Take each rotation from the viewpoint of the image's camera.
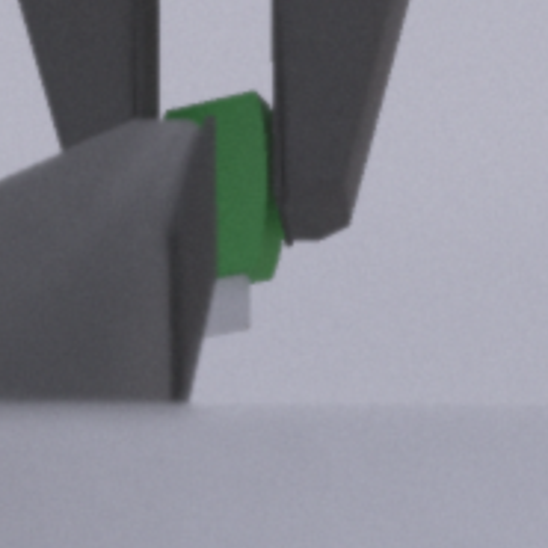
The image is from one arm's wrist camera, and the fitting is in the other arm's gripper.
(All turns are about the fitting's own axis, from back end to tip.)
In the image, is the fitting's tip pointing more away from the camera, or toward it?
toward
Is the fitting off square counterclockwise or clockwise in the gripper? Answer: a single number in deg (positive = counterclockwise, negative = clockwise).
19
